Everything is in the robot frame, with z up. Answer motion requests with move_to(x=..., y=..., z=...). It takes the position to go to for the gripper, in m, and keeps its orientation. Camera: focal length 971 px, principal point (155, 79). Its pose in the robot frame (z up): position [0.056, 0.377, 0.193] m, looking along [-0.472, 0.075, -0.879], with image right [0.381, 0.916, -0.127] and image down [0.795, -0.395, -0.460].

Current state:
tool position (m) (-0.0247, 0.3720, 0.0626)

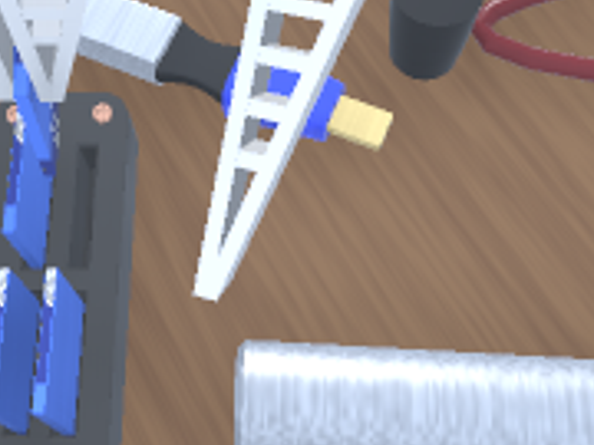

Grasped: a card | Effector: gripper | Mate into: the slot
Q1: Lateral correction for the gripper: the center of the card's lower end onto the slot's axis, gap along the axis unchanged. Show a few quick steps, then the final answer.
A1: Now at (-0.0247, 0.3720, 0.0626)
Move by (0.0061, -0.0026, 0.0000)
x: -0.0247 + 0.0061 = -0.0186
y: 0.3720 - 0.0026 = 0.3694
z: 0.0626 + 0.0000 = 0.0626
Answer: move_to(x=-0.0186, y=0.3694, z=0.0626)
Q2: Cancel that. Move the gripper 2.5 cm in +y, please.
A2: move_to(x=-0.0247, y=0.3970, z=0.0626)
